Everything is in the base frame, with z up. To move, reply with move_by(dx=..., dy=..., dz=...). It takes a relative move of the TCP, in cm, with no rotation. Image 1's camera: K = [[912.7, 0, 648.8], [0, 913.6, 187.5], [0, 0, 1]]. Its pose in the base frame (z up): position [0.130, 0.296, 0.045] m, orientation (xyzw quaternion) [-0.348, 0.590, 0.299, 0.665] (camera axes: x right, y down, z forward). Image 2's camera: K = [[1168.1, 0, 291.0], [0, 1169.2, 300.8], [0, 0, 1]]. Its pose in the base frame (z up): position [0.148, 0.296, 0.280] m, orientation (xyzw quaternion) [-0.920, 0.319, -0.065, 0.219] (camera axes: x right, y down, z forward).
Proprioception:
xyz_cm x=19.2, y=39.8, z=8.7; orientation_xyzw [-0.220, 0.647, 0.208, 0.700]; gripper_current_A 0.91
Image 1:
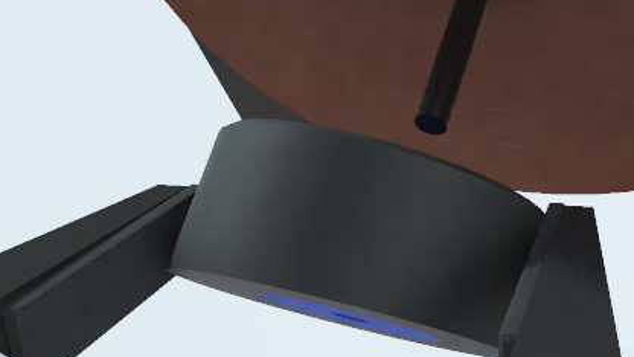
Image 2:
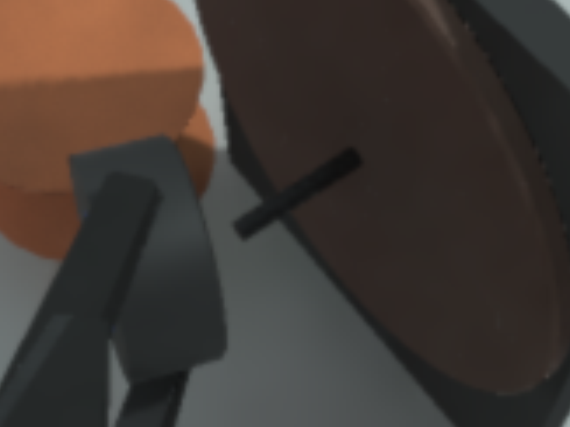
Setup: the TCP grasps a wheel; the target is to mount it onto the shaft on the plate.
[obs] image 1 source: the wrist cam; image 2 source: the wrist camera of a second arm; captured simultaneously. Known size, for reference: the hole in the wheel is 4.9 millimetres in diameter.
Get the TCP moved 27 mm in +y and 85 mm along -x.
move_by(dx=-8.5, dy=2.7, dz=0.0)
